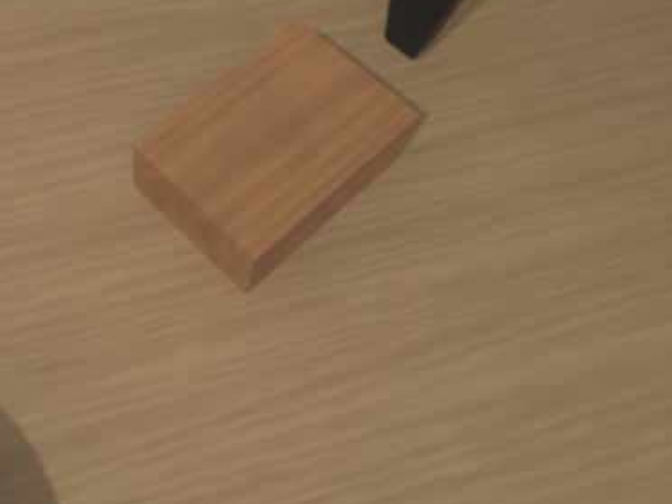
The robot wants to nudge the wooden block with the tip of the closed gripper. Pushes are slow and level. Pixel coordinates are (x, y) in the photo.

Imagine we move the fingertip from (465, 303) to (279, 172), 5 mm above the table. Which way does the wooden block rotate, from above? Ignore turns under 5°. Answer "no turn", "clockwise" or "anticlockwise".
no turn

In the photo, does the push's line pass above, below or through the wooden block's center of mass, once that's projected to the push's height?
Through it

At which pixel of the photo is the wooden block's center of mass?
(272, 152)

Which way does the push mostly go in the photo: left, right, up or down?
left
